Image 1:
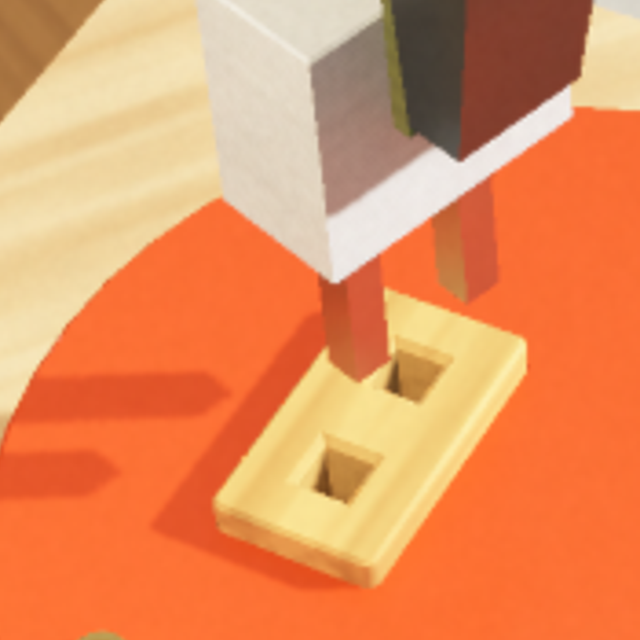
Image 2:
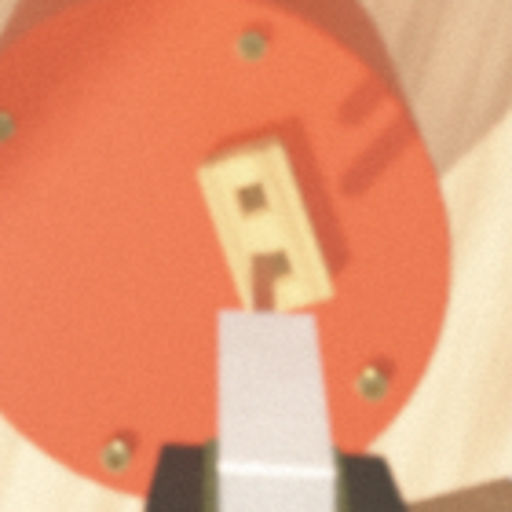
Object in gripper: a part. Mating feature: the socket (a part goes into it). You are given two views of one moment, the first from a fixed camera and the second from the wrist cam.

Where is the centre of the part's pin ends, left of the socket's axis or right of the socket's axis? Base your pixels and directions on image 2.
Left

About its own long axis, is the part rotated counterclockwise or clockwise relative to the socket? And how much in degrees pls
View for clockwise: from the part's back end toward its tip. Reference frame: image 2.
19° clockwise

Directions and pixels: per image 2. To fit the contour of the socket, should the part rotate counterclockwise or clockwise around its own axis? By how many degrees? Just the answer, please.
19° counterclockwise

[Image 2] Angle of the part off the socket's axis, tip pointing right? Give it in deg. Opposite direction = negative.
0

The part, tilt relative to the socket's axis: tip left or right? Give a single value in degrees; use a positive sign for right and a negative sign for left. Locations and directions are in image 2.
0

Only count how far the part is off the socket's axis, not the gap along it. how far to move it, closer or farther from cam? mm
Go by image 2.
closer, 4.5 mm
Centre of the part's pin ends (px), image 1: [414, 321]
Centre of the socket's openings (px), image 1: [371, 418]
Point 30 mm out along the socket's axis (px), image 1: [342, 160]
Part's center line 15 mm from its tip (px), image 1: [401, 191]
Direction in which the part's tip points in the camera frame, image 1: [0.09, 0.71, 0.70]
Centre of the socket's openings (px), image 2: [265, 233]
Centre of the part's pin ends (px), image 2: [261, 300]
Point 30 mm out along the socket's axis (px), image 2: [276, 382]
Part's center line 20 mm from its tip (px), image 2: [268, 409]
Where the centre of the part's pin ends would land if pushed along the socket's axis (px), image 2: [259, 259]
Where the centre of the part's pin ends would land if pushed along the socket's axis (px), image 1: [421, 396]
